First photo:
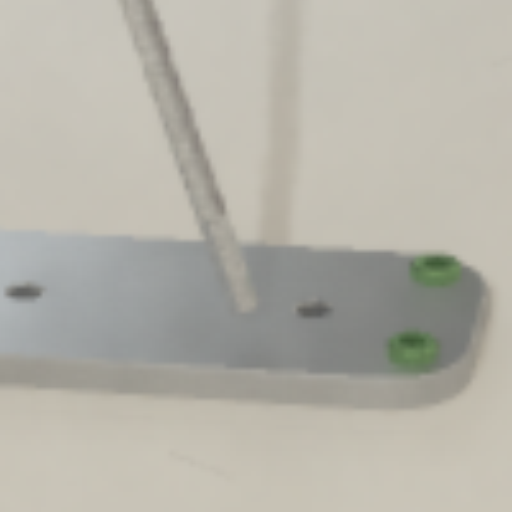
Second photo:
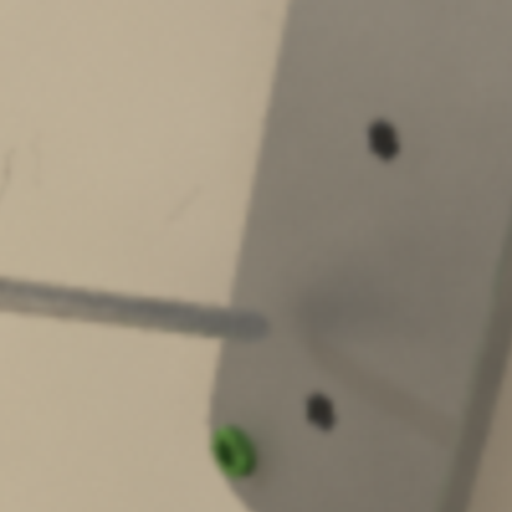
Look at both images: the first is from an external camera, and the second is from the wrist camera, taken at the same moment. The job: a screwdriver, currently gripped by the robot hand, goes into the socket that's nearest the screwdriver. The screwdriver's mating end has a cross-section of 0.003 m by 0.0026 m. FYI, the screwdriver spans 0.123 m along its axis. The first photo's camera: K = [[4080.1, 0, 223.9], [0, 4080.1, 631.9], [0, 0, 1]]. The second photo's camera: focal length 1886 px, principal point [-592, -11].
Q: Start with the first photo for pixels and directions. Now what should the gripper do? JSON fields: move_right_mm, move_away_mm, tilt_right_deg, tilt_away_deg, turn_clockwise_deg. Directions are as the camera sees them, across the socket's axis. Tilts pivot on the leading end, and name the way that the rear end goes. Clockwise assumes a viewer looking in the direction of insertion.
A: {"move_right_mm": 6.6, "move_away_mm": 5.7, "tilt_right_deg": 18, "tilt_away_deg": -7, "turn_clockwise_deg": -4}
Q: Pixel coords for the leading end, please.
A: [245, 309]
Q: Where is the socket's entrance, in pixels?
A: [313, 308]
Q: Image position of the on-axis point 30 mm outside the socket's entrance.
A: [312, 19]
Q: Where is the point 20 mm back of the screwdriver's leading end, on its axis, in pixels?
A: [177, 118]
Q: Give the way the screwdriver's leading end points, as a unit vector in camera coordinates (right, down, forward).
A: [0.32, 0.87, 0.37]
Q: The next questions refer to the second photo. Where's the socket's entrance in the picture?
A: [320, 412]
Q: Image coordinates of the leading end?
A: [258, 327]
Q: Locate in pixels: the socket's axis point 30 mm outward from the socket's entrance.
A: [37, 467]
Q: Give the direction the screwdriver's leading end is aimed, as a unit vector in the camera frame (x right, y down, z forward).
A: [0.90, 0.17, 0.41]
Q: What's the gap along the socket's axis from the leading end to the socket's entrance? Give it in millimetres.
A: 2.7 mm
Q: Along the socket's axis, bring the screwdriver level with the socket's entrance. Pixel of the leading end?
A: [282, 322]
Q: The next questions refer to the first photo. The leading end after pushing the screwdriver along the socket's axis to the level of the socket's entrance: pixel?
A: [245, 334]
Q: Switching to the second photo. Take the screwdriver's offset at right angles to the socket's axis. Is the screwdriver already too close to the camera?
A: No
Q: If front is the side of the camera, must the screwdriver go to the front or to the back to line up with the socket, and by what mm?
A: To the front, 1.4 mm.
